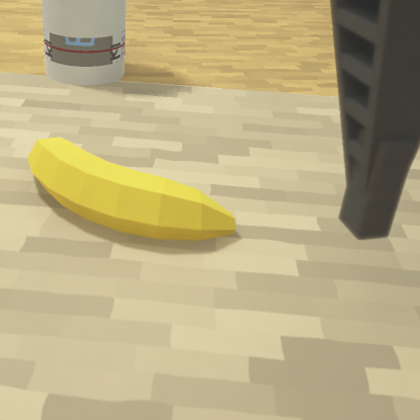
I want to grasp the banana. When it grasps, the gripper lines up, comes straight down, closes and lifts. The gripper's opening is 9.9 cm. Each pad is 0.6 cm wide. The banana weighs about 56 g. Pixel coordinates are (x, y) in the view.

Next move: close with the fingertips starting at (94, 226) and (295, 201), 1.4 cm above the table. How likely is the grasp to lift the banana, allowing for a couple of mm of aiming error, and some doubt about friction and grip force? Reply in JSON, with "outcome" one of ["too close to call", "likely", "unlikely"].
{"outcome": "unlikely"}
